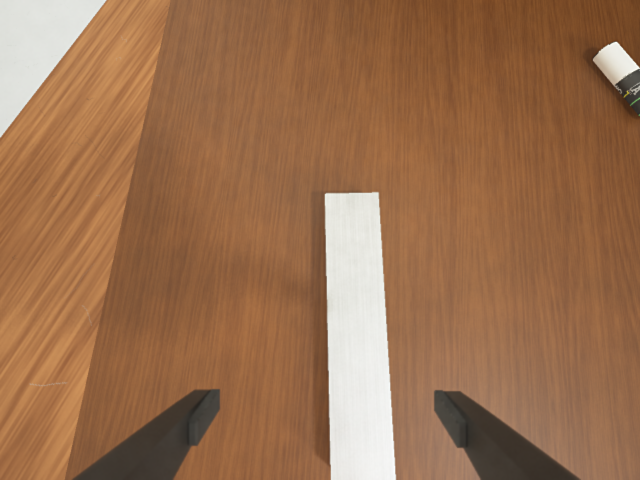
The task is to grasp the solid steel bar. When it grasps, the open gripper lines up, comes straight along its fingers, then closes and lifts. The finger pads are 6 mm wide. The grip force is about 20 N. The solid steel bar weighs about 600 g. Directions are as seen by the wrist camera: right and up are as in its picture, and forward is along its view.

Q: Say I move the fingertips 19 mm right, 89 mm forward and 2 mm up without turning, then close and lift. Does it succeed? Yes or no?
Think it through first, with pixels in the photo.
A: Open fingertips: [301, 322] and [416, 323]
Their height above the table: 9 mm
Way in: clear.
The fingers overlap it by 11 mm from their tips.
Width at the pads: 29 mm
Once gripped, the pads press on it head-on.
Weight: about 600 g
Center of mass: [355, 324]
The pads can hold that.
Answer: Yes
